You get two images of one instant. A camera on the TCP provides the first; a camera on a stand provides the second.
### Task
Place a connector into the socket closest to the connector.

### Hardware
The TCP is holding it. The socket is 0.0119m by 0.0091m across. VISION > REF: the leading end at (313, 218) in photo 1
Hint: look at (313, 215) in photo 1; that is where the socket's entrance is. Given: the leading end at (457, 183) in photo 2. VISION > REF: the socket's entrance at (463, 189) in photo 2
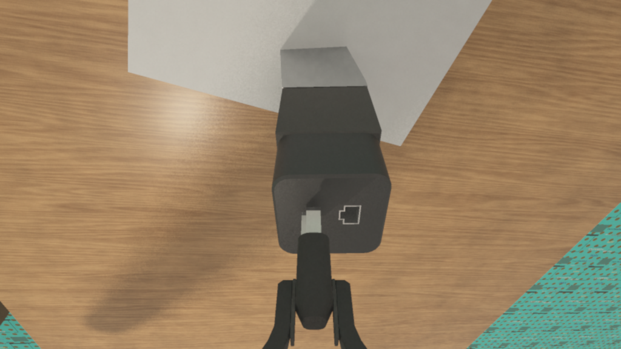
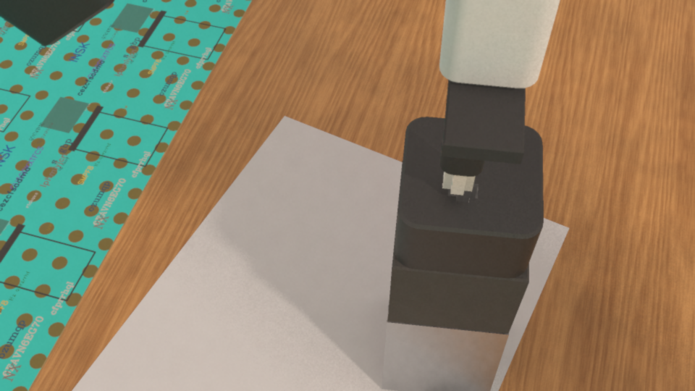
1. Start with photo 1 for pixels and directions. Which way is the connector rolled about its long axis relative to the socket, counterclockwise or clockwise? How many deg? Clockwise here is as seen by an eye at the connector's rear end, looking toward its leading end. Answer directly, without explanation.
1° clockwise
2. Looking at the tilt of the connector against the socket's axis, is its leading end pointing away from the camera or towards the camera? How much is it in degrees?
0°
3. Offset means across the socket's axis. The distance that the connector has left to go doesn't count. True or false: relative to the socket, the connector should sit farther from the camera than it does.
True
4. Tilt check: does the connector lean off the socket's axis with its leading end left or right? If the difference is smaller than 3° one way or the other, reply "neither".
neither
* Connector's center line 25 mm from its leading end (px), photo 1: (313, 263)
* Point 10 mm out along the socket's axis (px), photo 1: (313, 231)
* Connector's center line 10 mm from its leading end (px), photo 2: (460, 169)
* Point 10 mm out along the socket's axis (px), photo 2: (465, 176)
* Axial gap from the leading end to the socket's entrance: 4.6 mm
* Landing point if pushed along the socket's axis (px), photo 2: (456, 189)
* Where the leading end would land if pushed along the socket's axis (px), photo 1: (313, 211)
